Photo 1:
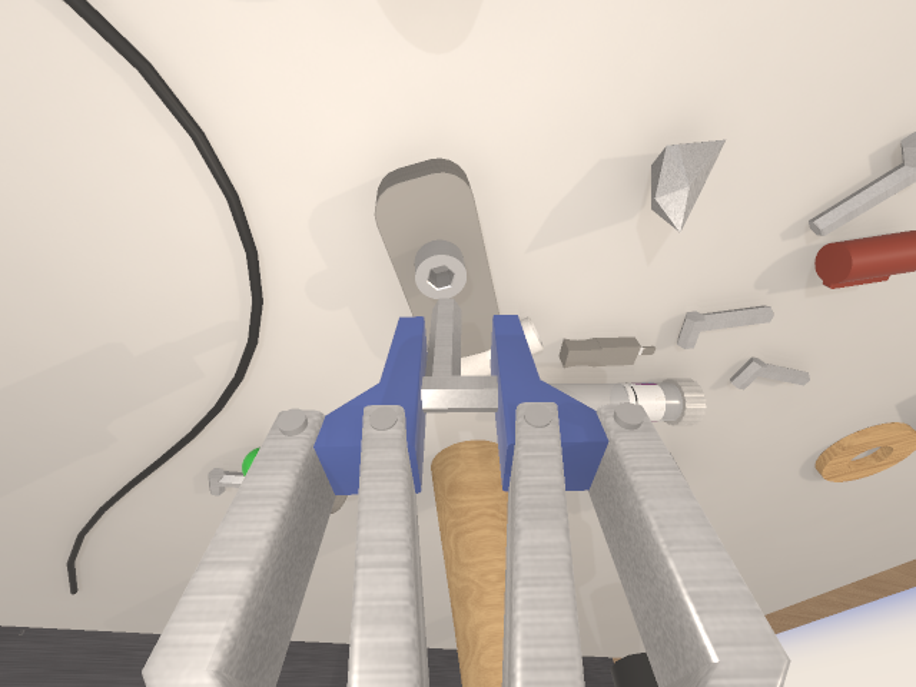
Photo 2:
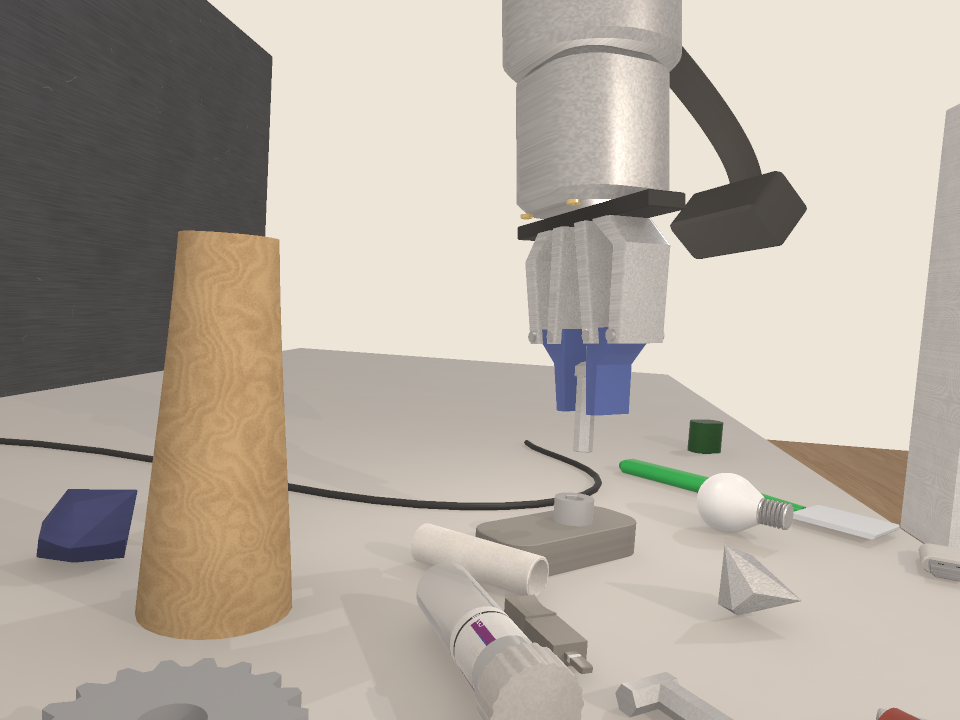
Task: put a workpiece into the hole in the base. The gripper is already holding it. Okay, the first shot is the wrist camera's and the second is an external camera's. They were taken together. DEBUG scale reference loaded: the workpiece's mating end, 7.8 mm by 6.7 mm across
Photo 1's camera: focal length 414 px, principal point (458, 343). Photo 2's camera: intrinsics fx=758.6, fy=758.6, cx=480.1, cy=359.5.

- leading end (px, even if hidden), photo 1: (446, 308)
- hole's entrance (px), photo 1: (441, 278)
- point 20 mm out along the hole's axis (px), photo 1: (446, 317)
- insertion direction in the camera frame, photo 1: [-0.10, -0.65, 0.75]
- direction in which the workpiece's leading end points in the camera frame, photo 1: [0.01, -0.62, 0.79]
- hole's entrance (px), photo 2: (574, 497)
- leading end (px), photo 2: (582, 451)
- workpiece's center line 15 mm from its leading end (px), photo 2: (584, 414)
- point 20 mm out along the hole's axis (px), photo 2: (578, 448)
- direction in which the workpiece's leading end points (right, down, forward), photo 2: [-0.06, 1.00, -0.04]
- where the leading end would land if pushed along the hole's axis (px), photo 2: (579, 497)
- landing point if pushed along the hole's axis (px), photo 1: (442, 272)

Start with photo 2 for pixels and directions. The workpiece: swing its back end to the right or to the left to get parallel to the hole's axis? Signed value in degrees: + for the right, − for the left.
1

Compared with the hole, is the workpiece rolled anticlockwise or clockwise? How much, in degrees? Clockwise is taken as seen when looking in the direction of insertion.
13° clockwise

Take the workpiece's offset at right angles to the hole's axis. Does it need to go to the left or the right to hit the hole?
left

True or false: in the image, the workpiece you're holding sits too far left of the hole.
False

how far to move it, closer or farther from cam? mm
closer, 0.8 mm

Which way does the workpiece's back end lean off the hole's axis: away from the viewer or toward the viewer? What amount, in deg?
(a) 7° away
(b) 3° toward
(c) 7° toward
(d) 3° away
a

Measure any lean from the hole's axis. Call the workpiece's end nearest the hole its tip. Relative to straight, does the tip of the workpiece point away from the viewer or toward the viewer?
toward

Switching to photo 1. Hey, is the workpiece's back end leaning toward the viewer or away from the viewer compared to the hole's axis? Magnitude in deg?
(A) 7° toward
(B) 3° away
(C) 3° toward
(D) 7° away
C

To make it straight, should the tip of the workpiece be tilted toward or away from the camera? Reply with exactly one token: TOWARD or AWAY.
TOWARD
